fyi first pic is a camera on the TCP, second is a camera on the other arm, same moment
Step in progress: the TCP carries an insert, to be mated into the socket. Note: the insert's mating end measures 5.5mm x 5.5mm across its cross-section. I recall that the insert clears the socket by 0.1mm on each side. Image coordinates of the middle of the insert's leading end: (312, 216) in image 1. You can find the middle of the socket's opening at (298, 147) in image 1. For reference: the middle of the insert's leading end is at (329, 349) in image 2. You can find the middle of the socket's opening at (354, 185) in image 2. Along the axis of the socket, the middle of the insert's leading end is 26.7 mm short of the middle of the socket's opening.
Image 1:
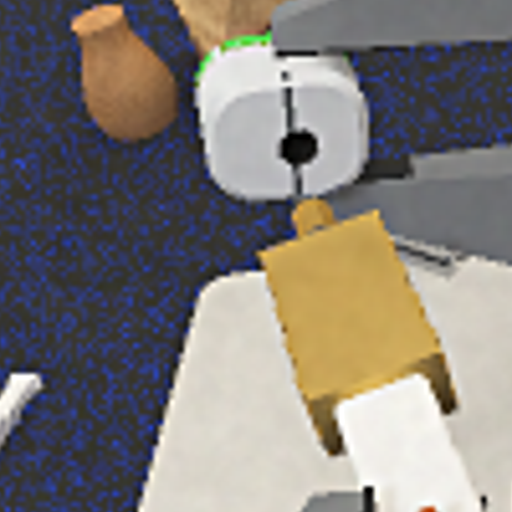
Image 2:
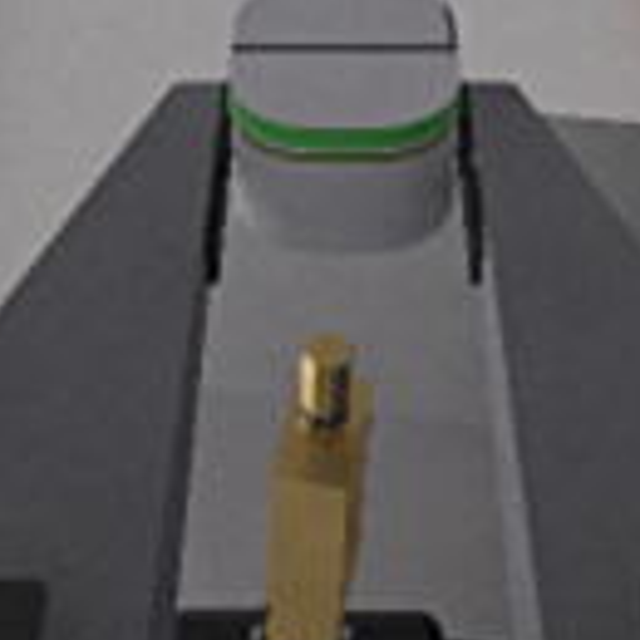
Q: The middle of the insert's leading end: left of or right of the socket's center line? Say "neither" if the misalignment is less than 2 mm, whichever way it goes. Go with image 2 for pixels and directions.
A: left

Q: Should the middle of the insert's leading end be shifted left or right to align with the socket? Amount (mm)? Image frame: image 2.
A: right, 2.9 mm

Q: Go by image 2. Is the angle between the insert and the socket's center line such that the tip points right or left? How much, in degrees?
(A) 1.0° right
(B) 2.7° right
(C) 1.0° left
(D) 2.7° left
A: B

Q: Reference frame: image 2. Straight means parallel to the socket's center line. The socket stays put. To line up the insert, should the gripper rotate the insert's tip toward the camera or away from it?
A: Rotate the tip 2.0° toward the camera.

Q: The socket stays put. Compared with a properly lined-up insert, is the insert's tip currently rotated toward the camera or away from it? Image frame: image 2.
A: The tip is rotated 2.0° away from the camera.

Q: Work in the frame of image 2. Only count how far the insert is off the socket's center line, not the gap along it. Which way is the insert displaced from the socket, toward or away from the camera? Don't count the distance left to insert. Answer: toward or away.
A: away

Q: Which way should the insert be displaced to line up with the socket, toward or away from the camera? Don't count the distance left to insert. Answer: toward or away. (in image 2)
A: toward
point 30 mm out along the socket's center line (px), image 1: (327, 244)
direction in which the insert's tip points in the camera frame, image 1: [-0.27, -0.54, 0.80]
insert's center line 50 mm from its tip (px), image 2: (314, 610)
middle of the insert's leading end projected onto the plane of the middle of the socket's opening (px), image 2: (327, 176)
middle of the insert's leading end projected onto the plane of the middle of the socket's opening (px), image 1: (288, 132)
